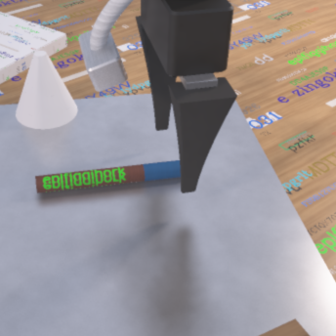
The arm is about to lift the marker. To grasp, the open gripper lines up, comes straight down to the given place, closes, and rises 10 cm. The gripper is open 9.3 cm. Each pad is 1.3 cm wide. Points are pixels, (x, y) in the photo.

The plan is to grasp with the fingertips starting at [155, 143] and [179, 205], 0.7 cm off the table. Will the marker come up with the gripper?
Yes
